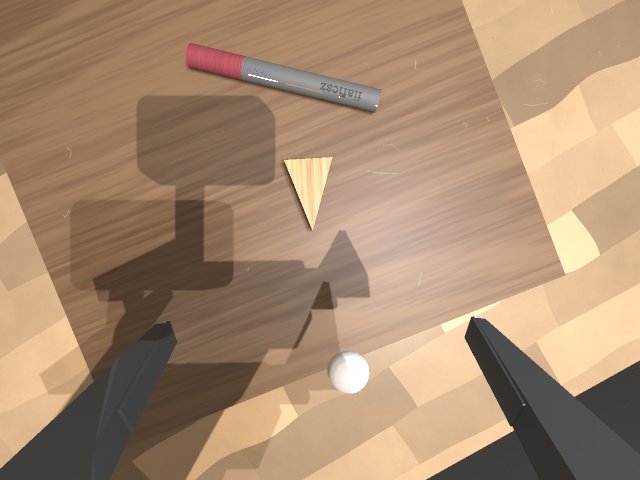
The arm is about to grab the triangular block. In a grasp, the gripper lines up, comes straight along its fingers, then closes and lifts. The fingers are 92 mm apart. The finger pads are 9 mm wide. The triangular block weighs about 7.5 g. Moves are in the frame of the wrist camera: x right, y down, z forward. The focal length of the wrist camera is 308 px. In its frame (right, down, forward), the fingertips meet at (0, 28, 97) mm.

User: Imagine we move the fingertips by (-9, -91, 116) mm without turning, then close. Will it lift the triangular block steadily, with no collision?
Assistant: No
